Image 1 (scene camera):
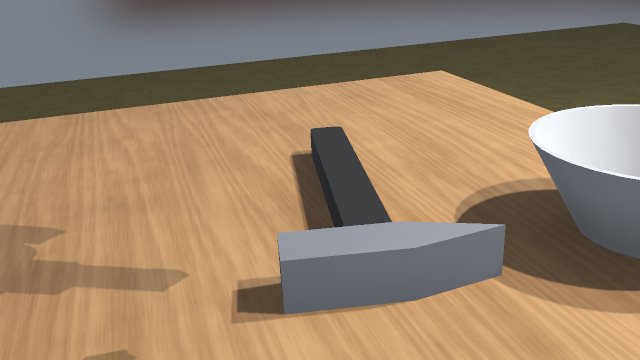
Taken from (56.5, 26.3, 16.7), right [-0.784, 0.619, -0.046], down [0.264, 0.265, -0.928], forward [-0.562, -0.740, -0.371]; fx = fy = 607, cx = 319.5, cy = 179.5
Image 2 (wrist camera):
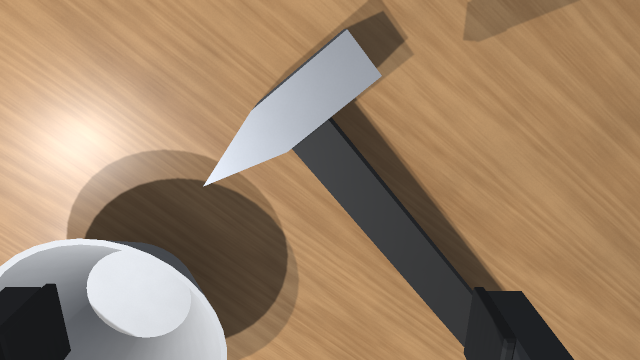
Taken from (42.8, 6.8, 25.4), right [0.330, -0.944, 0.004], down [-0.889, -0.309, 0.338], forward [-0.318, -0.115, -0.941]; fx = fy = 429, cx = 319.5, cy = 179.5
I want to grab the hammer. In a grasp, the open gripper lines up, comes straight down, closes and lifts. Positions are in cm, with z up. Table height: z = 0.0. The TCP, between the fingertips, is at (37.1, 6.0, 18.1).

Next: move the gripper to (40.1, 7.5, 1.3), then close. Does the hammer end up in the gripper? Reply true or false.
false

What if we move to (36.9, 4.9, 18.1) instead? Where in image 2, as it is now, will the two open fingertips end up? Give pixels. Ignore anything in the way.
(114, 339) and (508, 341)

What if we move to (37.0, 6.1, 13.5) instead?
(142, 224) and (413, 226)

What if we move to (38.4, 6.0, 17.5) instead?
(89, 250) and (484, 253)

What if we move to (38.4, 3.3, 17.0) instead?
(220, 276) and (584, 279)
